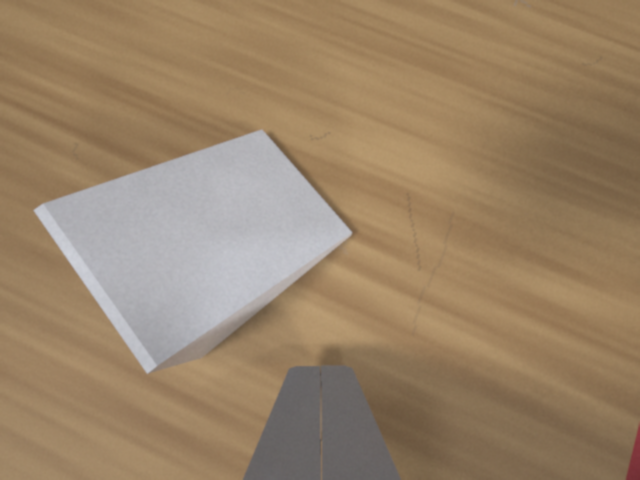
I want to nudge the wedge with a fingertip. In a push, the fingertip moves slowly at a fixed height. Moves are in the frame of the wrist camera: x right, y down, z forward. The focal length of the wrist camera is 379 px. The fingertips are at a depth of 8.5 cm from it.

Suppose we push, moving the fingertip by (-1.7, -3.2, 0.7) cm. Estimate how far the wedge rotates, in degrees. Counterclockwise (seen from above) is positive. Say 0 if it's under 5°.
24
